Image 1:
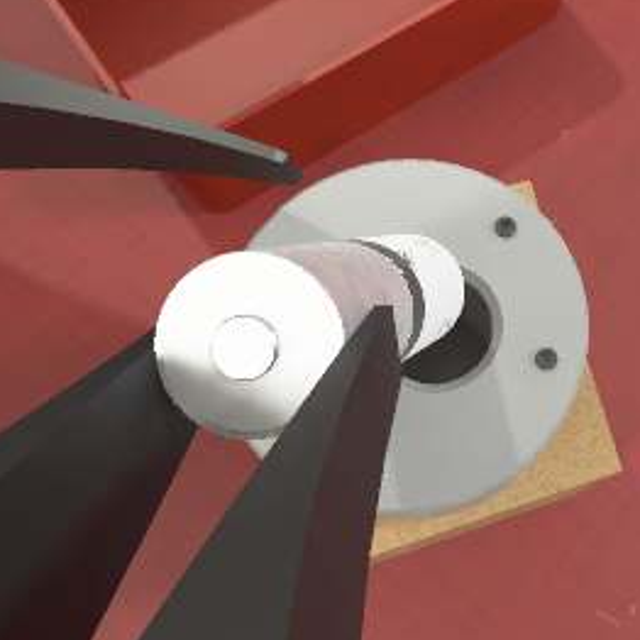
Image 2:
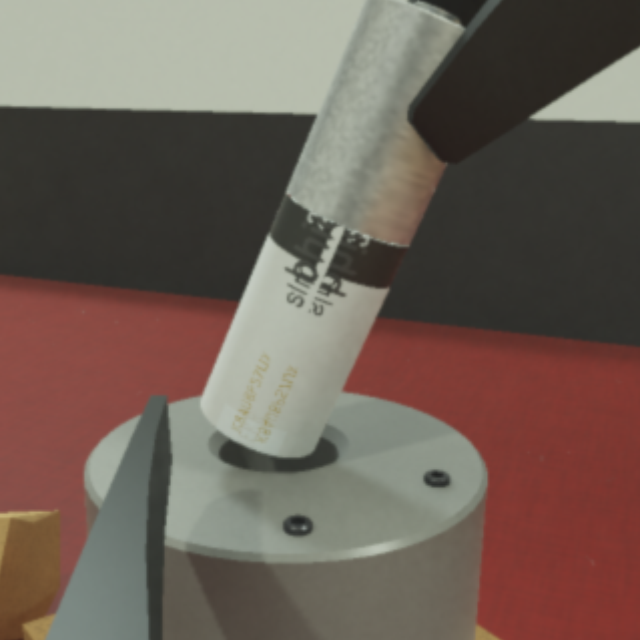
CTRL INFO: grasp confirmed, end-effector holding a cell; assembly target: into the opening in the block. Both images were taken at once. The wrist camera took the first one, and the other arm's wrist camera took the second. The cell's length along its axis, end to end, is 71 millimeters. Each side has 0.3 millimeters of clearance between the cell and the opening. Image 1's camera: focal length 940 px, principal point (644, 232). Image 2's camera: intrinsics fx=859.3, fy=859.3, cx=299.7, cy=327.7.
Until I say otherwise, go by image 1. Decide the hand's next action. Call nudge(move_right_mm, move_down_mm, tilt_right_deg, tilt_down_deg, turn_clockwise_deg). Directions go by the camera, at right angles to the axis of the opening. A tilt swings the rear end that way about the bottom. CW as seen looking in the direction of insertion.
nudge(5.1, 5.1, 9, -20, 0)
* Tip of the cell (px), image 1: (407, 290)
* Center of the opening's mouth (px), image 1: (435, 326)
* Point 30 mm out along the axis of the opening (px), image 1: (427, 284)
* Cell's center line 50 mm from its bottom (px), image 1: (312, 324)
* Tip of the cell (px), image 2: (258, 423)
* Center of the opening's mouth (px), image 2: (278, 442)
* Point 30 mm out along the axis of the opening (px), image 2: (279, 278)
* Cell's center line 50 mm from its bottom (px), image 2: (378, 148)
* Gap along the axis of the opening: 0.006 m
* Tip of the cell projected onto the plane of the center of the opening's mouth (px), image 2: (258, 456)
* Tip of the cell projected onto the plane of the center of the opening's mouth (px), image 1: (410, 298)
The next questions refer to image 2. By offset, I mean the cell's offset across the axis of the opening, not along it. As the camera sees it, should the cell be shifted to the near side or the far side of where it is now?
the far side
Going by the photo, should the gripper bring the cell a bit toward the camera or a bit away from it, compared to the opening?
A bit away from the camera, 6 mm.
